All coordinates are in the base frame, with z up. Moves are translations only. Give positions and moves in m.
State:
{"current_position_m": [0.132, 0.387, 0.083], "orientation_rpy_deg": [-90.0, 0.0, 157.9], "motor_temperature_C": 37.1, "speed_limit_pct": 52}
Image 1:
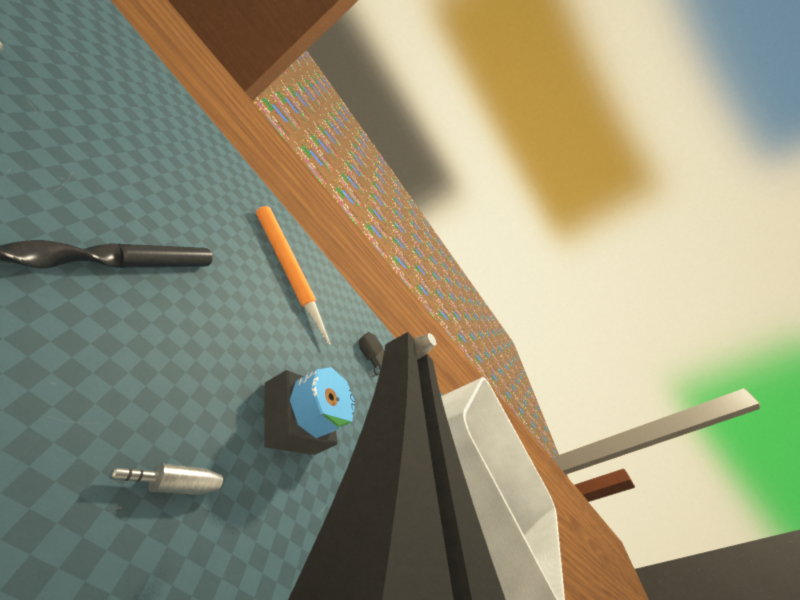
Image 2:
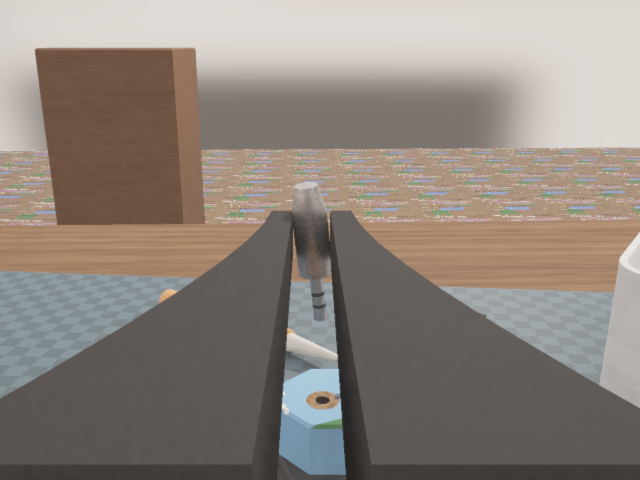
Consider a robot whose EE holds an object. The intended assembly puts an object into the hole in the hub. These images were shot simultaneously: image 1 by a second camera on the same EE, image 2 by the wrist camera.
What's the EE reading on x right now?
0.132 m
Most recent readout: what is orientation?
[-90.0, 0.0, 157.9]
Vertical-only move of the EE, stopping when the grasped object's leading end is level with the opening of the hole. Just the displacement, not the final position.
[0.000, 0.000, -0.025]
